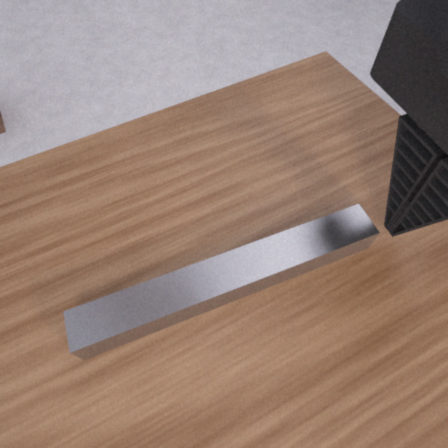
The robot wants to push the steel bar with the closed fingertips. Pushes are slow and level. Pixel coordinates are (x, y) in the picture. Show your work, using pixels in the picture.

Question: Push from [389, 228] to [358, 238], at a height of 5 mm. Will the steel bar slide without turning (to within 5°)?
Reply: Center of mass: [230, 276]
The line of the push goes through the center of mass.
That leaves almost no lever to turn it.
Answer: Yes
